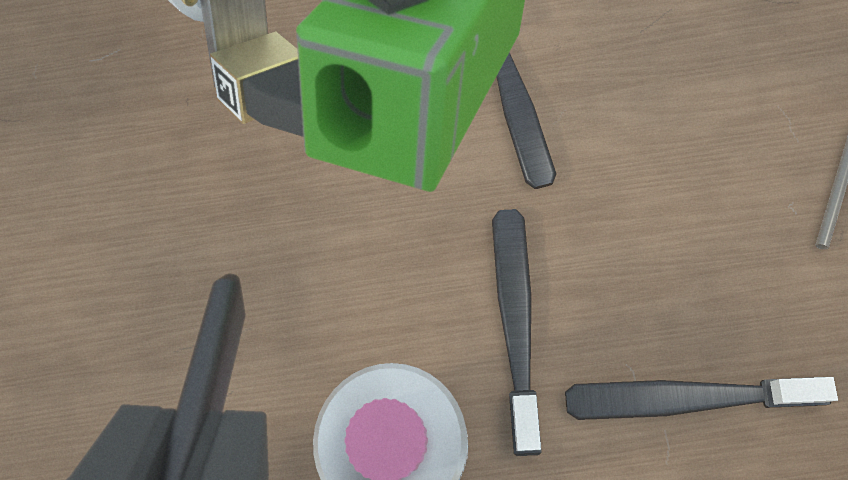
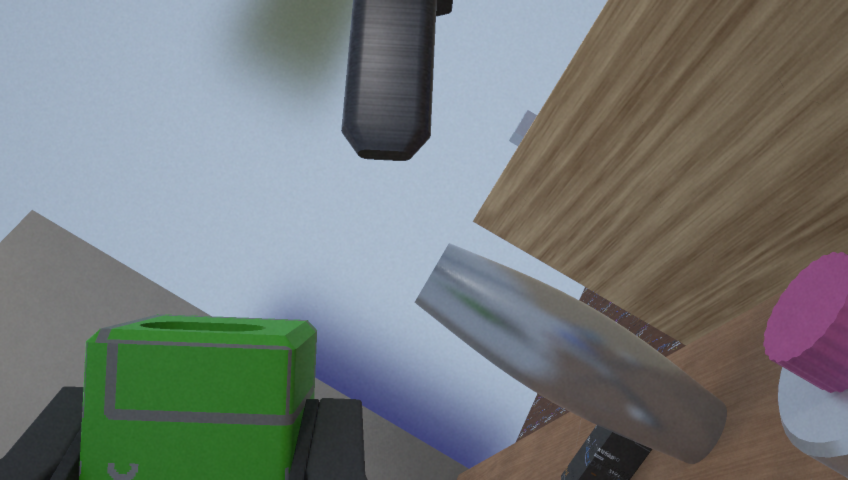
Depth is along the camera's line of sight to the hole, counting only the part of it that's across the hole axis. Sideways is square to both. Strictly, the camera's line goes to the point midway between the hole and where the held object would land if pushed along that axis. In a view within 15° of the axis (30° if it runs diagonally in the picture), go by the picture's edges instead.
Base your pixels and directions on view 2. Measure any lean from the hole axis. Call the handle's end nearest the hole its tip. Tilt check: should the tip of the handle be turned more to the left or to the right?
right
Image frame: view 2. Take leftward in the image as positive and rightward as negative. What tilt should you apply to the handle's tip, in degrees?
-3°
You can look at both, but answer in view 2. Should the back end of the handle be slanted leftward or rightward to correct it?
It should be slanted leftward.
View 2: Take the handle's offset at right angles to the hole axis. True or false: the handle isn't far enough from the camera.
True
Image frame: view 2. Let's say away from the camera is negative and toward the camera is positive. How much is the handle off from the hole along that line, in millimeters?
+17.9 mm
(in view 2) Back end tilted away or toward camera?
away
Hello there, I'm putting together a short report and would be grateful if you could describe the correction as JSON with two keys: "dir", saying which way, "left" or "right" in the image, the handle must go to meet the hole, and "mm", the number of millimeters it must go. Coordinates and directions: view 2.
{"dir": "left", "mm": 28.7}
